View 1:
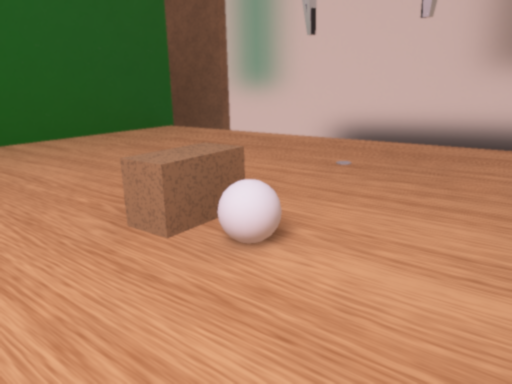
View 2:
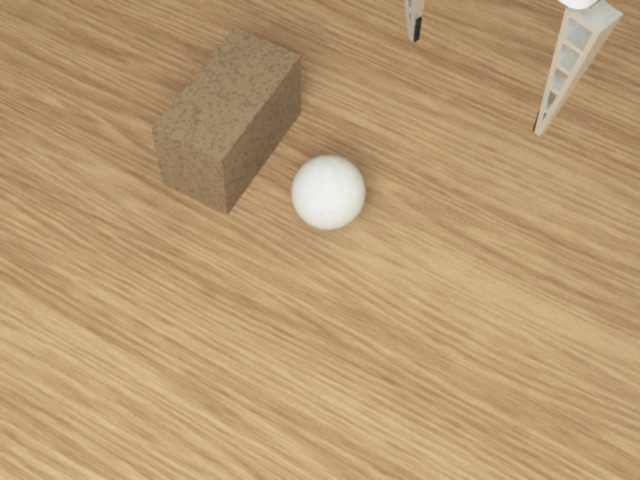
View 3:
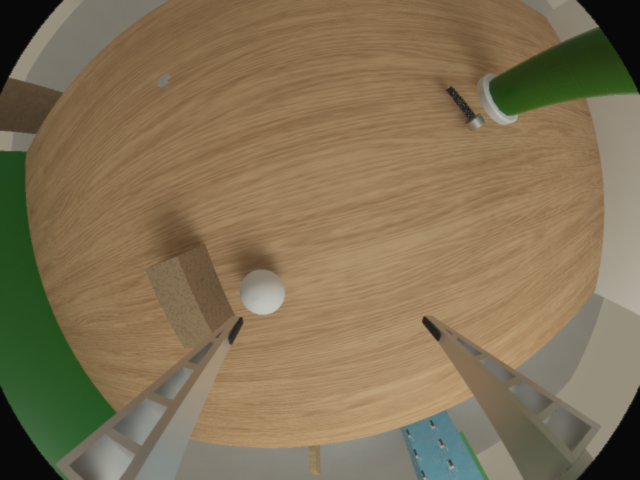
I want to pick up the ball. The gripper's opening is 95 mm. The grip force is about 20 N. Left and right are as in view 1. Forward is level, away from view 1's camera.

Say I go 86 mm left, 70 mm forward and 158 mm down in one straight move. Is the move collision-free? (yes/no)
no
